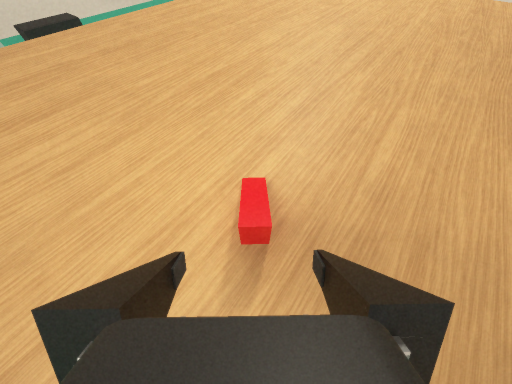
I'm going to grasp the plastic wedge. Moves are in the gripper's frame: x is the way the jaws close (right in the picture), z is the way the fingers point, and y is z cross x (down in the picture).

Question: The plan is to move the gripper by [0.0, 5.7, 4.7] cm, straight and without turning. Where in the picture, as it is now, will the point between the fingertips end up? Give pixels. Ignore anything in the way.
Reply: [251, 283]

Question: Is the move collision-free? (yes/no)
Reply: no

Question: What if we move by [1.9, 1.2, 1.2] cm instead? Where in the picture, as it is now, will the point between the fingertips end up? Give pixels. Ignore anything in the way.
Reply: [278, 263]

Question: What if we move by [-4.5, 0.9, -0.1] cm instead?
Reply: [171, 275]

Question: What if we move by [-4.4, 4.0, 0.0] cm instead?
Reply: [179, 316]

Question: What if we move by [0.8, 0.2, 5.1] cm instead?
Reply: [260, 225]
